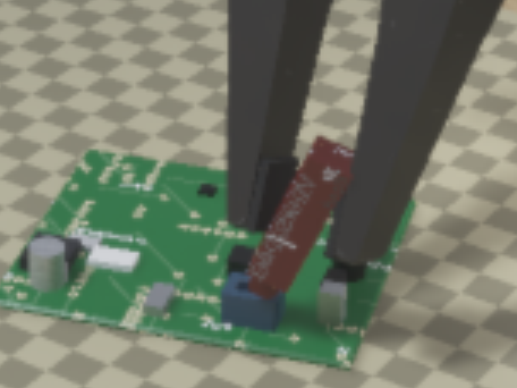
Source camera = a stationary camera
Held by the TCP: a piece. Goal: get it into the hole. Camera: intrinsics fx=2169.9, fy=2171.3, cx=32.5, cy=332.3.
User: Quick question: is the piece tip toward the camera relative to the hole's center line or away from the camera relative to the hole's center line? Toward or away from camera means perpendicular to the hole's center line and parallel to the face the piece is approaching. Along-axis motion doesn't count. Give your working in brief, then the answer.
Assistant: Lower end at [259, 293], hole at [253, 287]
Gap along the axis ≈ 1.9 mm
Pushed straight in, it lands at [258, 301]
Its miss has a component of 14.0 px toward the camera
Scale that way ≈ 2.76 px/mm
Offset = 14.0 / 2.76 = 5.1 mm
So: Toward
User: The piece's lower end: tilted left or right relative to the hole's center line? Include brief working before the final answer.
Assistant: Lower end at [259, 293]
30 mm back along its center line: [317, 186]
If it were straight, that would be at [264, 163]
The difference has a component of 54.5 px right
At about 5.25 px/mm, that's 54.5 / 5.25 = 10.4 mm
Its rear end leans asin(10.4 / 30) = 20° that way, so its lower end points left
So: Left
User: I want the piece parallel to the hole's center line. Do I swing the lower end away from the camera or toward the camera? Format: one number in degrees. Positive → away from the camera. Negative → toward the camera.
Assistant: -9
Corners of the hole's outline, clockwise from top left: [239, 279], [272, 285], [268, 294], [234, 289]
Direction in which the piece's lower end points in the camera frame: [-0.30, 0.67, 0.68]
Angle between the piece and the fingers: 30 degrees
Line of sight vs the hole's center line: 56 degrees
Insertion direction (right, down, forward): [0.03, 0.82, 0.57]
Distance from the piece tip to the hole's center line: 5.2 mm
